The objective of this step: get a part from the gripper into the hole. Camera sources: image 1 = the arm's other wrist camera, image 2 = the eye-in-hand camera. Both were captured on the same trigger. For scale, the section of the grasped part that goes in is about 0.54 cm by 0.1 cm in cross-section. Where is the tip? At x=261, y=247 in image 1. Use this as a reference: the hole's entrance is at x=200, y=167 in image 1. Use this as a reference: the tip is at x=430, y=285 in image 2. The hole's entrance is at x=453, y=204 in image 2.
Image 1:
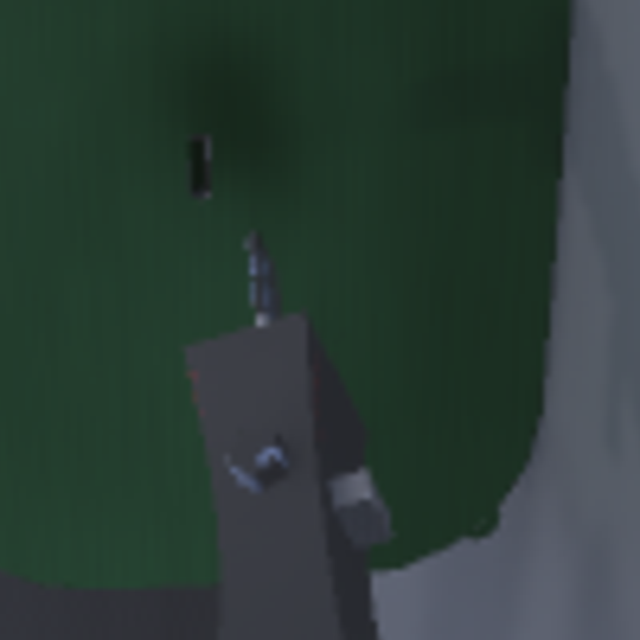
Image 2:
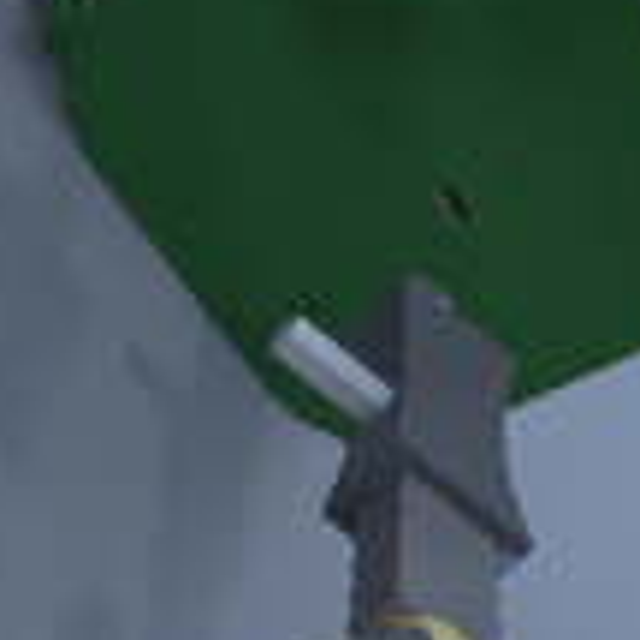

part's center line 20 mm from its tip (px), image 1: x=281, y=425
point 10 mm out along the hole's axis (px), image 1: x=206, y=215
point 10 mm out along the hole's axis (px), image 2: x=466, y=257
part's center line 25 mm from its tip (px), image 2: x=428, y=389
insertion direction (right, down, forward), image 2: [-0.05, -0.58, 0.81]
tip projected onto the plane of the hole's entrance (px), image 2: x=414, y=211
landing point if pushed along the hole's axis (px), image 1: x=249, y=180
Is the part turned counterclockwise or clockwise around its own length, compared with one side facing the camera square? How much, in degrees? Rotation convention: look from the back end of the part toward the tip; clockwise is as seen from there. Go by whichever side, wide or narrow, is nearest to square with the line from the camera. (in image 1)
Can't tell exactly from this view: probably between 1 degree counterclockwise and 30 degrees counterclockwise. I'd look again from closer, or from another side.
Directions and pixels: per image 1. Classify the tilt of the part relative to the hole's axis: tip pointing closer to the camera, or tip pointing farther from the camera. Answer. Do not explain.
closer
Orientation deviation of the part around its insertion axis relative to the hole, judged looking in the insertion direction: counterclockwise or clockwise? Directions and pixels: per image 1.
counterclockwise
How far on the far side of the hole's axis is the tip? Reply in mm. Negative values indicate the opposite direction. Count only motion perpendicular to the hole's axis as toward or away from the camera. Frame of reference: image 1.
2.0
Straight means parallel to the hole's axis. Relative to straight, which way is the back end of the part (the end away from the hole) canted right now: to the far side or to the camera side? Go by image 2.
Camera side
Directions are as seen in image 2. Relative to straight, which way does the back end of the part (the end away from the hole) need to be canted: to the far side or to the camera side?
Far side
